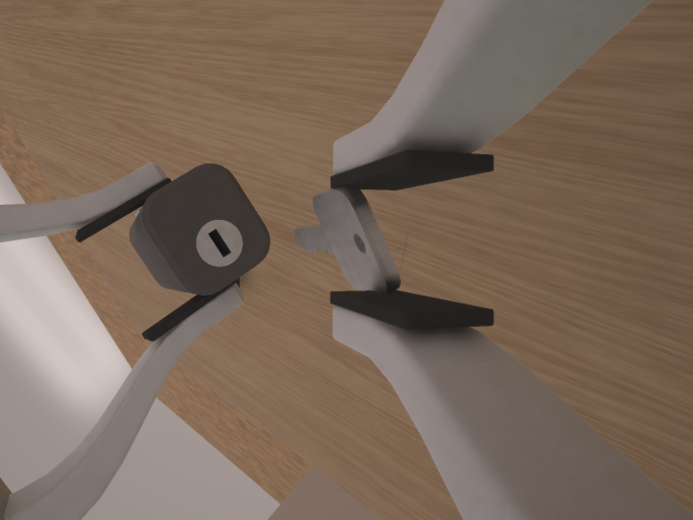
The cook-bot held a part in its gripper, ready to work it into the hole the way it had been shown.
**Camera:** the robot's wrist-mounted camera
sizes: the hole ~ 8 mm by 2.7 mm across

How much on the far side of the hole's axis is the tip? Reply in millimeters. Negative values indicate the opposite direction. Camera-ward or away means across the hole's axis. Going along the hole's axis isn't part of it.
16.8
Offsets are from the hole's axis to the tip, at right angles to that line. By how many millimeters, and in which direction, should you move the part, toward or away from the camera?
16.8 mm toward the camera
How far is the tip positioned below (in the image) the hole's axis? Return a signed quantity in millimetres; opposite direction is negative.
3.9
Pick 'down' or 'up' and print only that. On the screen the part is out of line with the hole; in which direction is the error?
down
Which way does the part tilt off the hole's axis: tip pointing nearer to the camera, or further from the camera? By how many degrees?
5 degrees further
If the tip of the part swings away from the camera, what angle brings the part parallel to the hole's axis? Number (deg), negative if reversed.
-5
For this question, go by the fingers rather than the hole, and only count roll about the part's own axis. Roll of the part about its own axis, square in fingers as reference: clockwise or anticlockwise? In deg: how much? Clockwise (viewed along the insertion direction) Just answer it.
26 degrees anticlockwise
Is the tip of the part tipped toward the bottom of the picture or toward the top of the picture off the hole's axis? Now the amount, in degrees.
3 degrees up
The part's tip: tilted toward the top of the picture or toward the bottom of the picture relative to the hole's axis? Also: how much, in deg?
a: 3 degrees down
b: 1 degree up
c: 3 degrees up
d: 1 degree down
c
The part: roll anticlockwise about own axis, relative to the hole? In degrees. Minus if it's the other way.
-8
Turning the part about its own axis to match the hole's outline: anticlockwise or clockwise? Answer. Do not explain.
anticlockwise
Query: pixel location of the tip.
(299, 240)
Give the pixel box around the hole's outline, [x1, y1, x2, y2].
[207, 228, 231, 257]
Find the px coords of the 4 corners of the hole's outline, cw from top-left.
(207, 233), (215, 228), (231, 252), (223, 257)
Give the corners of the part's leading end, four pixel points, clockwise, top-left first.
(294, 238), (301, 234), (304, 242), (298, 245)
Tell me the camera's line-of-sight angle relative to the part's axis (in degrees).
16
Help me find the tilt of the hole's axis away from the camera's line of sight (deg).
12
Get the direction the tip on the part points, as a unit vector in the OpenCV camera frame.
[-0.26, 0.00, 0.97]
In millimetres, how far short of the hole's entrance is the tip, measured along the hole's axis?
Hard to tell when looking along the axis: roughly 13 to 29 mm. A look from the side would help.
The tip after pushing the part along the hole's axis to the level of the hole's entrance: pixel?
(278, 244)
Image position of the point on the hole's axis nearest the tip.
(234, 238)
